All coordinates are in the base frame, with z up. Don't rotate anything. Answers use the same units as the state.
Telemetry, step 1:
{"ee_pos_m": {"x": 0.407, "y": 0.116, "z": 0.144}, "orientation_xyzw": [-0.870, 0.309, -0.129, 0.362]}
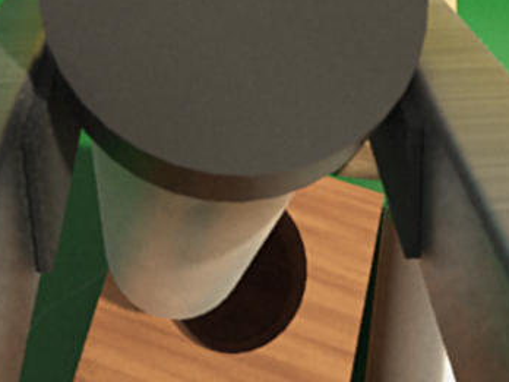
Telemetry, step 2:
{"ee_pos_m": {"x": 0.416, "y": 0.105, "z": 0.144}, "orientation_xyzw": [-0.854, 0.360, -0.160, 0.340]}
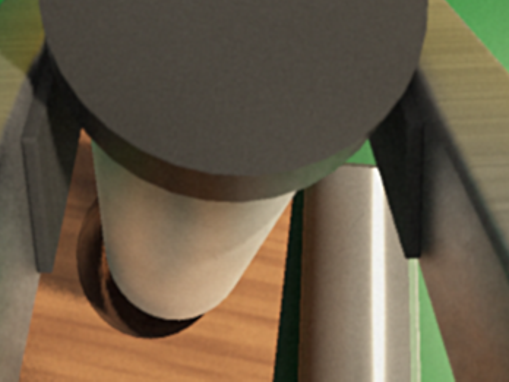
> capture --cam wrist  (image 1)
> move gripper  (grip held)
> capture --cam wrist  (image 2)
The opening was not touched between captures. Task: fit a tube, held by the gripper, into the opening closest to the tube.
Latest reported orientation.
[-0.854, 0.360, -0.160, 0.340]
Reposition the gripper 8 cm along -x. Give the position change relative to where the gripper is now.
{"x": -0.080, "y": 0.000, "z": 0.000}
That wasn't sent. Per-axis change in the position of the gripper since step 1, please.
{"x": 0.009, "y": -0.011, "z": 0.000}
